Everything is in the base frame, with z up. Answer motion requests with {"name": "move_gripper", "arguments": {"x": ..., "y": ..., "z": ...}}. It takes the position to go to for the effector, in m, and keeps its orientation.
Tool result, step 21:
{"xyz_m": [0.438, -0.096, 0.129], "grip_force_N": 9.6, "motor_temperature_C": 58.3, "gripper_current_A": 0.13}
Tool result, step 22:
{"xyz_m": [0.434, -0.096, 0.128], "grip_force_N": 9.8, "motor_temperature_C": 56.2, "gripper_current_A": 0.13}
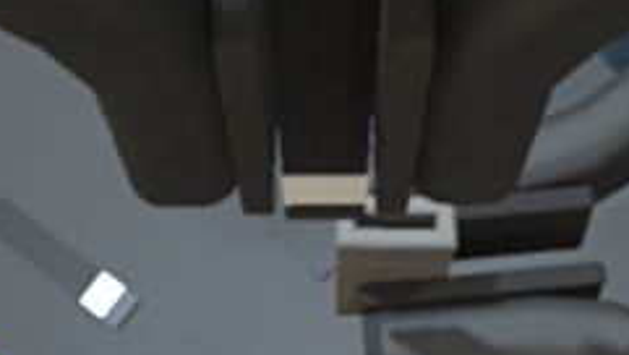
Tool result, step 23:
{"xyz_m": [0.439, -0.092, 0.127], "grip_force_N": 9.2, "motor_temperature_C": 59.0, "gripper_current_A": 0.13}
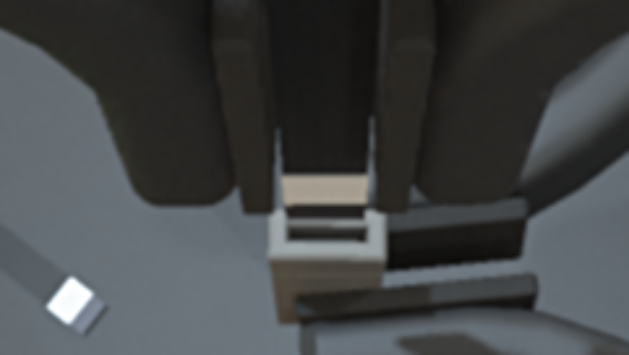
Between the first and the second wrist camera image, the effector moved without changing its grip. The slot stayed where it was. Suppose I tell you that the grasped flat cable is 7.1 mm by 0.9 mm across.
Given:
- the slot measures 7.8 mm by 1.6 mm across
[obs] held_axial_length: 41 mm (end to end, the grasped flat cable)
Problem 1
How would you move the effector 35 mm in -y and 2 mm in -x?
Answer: {"name": "move_gripper", "arguments": {"x": 0.437, "y": -0.127, "z": 0.127}}

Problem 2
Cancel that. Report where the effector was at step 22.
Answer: [0.434, -0.096, 0.128]

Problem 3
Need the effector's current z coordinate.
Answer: 0.127 m

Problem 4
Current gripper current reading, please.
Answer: 0.13 A
